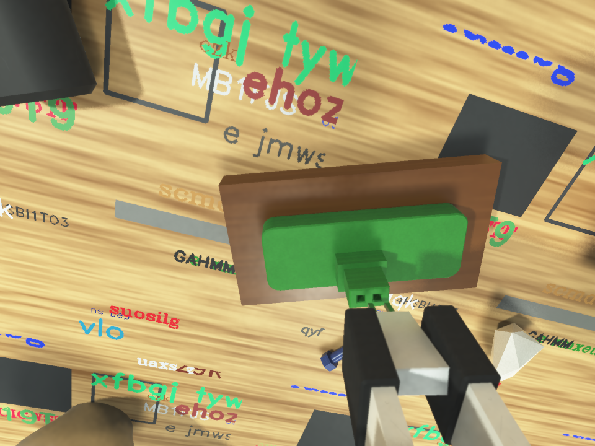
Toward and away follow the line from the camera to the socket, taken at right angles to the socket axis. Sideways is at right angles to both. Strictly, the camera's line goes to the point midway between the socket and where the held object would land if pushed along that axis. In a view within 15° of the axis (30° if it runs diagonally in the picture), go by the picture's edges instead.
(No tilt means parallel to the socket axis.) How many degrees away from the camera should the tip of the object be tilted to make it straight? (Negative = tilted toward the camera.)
-15°
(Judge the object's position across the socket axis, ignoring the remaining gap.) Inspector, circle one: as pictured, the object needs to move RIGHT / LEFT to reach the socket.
Left
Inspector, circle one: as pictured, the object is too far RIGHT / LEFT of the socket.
Right
